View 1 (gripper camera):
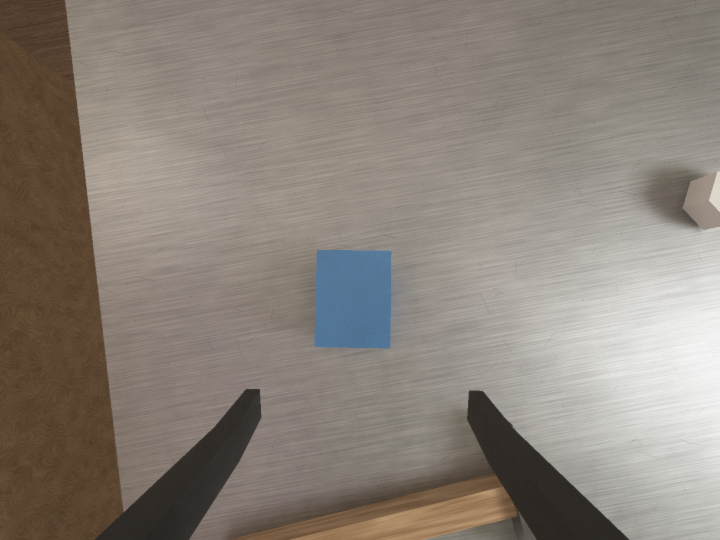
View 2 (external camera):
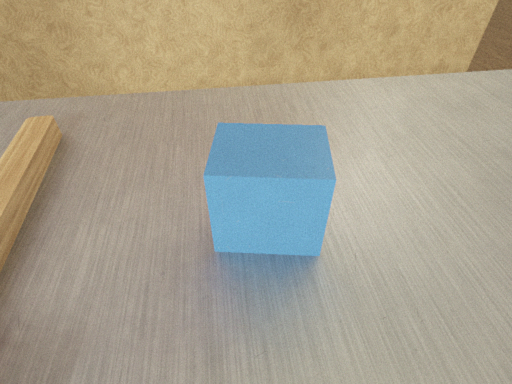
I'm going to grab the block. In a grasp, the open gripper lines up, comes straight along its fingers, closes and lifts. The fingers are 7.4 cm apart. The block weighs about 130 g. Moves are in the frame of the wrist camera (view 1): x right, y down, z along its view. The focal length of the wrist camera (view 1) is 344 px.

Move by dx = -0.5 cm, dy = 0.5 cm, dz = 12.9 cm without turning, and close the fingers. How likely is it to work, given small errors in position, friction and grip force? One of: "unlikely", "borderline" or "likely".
borderline

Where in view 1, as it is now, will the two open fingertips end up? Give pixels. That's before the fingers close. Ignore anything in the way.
(304, 341) and (405, 342)

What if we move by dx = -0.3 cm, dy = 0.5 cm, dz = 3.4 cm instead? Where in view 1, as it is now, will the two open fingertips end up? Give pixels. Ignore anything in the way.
(275, 386) and (437, 387)

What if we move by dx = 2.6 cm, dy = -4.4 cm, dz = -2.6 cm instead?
(325, 283) and (589, 284)
